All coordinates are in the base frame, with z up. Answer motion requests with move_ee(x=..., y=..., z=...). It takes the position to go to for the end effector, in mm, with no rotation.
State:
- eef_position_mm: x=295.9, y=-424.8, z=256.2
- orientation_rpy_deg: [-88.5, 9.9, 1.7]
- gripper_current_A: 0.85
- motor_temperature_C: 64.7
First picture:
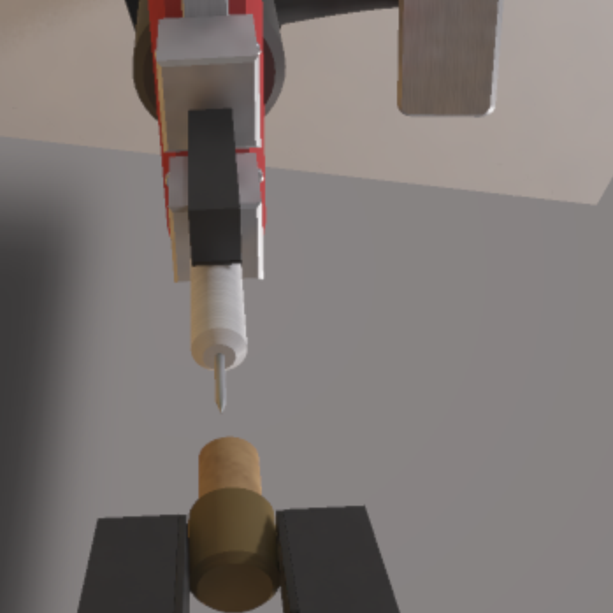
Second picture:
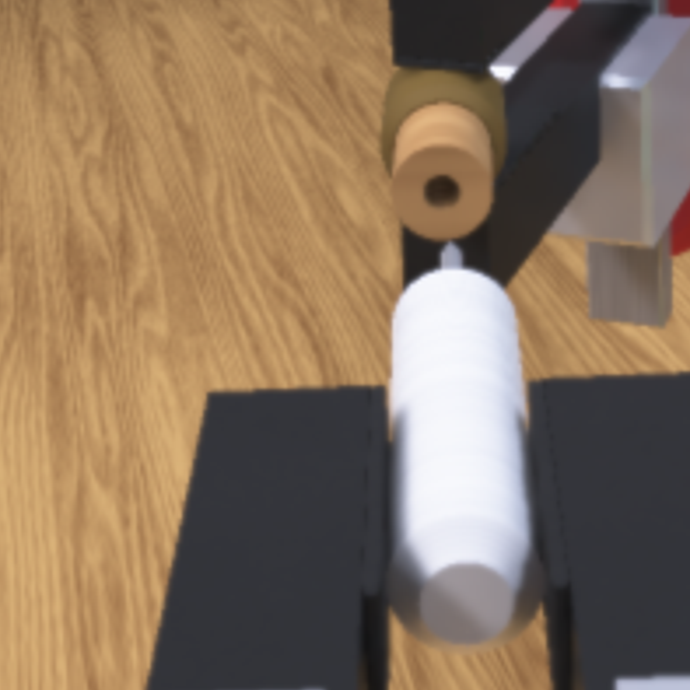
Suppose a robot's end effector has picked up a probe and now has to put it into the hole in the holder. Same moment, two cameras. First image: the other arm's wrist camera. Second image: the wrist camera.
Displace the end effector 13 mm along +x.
move_ee(x=308.9, y=-424.8, z=256.2)
